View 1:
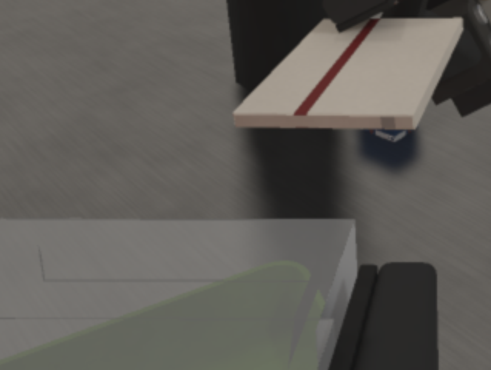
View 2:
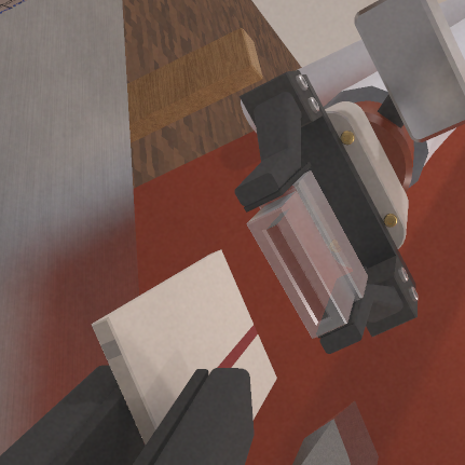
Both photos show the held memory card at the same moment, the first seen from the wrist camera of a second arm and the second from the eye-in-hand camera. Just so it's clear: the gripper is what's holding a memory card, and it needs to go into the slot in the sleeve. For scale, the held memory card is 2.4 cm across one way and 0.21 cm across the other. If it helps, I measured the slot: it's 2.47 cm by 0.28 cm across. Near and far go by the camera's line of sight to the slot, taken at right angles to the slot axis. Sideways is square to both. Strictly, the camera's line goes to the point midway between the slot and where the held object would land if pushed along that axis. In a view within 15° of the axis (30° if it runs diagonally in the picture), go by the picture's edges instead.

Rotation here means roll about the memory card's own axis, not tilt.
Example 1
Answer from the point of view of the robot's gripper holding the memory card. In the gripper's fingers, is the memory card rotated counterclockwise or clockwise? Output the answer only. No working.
Counterclockwise
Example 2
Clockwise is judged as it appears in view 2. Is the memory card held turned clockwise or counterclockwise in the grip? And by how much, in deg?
Counterclockwise, 23.3°
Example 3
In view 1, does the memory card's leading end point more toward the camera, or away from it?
Toward
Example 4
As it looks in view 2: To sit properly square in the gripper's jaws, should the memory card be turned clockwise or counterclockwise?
Clockwise
